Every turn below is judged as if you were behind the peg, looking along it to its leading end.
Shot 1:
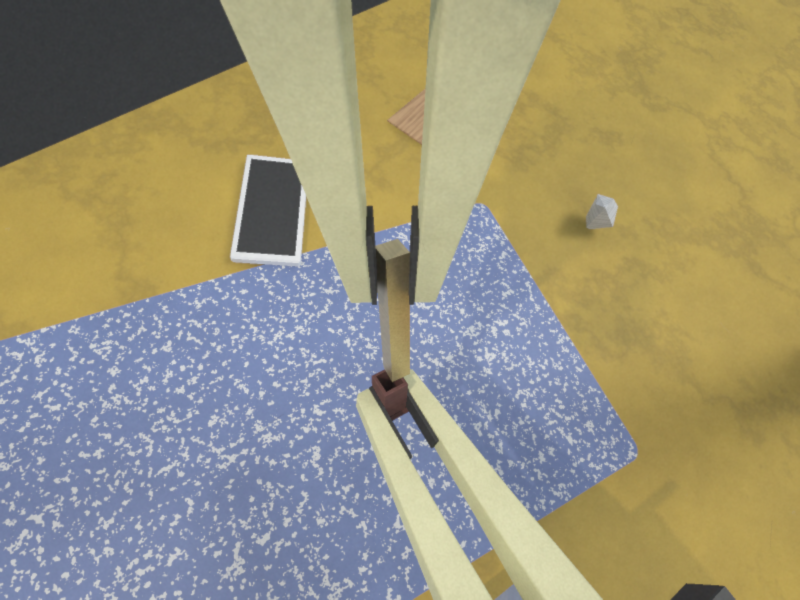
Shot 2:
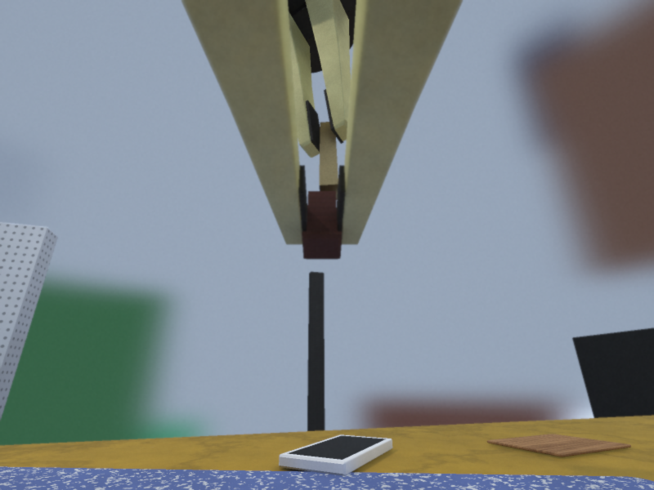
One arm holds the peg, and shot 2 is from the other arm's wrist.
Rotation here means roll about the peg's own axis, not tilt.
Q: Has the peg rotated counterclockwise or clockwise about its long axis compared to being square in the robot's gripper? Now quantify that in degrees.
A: Counterclockwise, 26°
